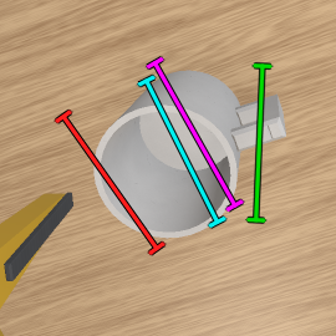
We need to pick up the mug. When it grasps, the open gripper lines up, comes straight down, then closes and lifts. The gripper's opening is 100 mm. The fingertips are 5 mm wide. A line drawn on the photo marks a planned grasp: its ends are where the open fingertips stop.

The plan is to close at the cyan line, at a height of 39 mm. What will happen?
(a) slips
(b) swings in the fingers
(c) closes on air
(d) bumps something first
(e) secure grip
e
